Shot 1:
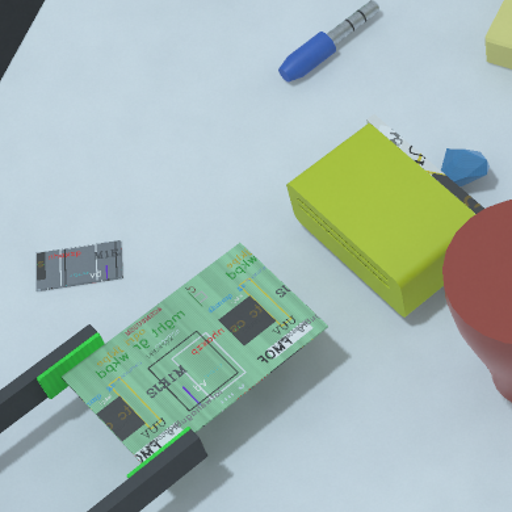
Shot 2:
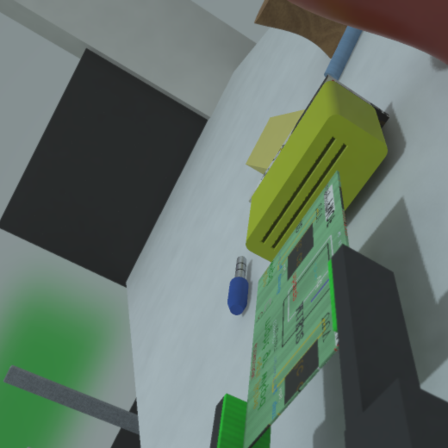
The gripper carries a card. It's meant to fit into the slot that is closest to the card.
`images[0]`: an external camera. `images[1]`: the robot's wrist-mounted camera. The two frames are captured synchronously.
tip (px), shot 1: [283, 283]
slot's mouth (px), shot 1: [341, 238]
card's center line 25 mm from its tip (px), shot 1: [233, 322]
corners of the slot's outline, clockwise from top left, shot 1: [298, 199], [385, 277], [385, 279], [299, 201]
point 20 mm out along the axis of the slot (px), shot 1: [303, 268]
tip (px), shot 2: [296, 229]
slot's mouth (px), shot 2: [296, 193]
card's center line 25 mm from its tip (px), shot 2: [296, 265]
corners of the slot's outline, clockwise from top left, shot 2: [331, 138], [334, 140], [264, 241], [261, 240]
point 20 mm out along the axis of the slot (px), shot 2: [296, 216]
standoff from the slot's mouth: 30 mm
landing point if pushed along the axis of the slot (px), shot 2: [296, 193]
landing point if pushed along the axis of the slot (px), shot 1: [341, 238]
